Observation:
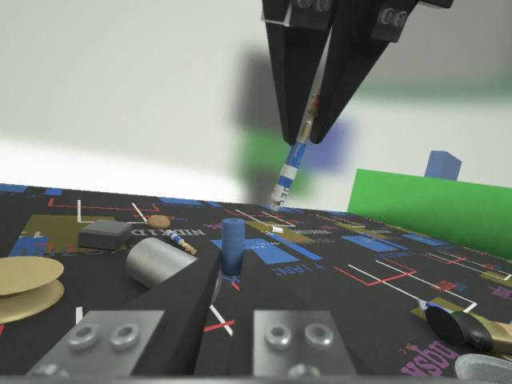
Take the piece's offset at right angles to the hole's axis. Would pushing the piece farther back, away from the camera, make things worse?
Yes
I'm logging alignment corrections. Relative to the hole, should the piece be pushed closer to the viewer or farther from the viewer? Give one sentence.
It should be pushed closer to the viewer.
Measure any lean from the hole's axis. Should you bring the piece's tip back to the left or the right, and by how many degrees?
The right, 20°
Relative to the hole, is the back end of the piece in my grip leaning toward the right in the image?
Yes
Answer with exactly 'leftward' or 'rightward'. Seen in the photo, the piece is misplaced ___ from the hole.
rightward
